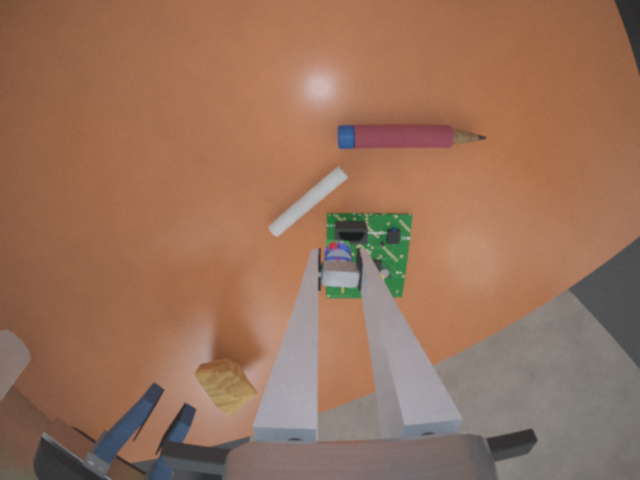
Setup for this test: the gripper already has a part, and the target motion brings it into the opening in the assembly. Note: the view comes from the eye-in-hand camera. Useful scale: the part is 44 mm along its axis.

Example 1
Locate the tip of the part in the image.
(336, 243)
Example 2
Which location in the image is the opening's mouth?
(351, 236)
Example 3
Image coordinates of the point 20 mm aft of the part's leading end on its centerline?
(338, 258)
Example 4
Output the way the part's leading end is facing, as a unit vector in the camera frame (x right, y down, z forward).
[0.00, -0.43, 0.90]
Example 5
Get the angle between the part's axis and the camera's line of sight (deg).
25.9
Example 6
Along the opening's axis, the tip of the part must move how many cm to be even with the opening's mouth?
0.85 cm
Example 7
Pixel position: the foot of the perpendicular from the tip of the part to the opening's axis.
(352, 242)
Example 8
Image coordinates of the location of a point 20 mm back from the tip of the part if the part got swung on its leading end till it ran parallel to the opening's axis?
(338, 258)
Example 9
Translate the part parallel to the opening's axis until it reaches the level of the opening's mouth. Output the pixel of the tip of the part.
(336, 237)
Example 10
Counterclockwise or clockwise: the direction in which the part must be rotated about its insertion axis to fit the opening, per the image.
counterclockwise
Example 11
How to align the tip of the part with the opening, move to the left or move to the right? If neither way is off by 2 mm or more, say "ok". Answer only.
right
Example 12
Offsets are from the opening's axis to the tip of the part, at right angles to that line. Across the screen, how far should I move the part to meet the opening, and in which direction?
10.1 mm to the right
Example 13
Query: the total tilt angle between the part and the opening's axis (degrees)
0.0
